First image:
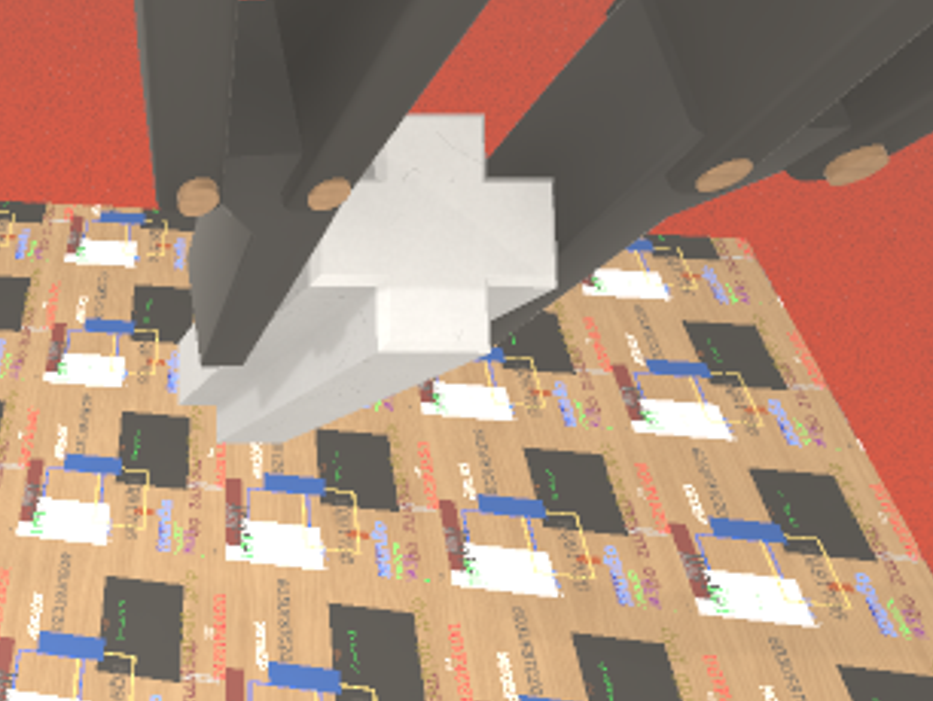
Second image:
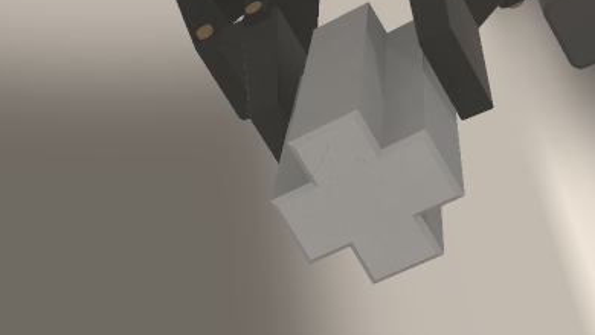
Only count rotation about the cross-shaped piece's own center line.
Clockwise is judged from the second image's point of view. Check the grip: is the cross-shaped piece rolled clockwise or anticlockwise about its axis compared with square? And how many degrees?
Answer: 3° anticlockwise

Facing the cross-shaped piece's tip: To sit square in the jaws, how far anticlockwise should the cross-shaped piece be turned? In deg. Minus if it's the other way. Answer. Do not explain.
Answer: -3

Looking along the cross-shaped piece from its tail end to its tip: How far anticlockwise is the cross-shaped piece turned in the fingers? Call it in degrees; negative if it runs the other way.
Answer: -3

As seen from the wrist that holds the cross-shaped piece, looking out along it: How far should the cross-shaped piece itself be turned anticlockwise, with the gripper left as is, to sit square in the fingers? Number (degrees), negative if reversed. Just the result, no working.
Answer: 3
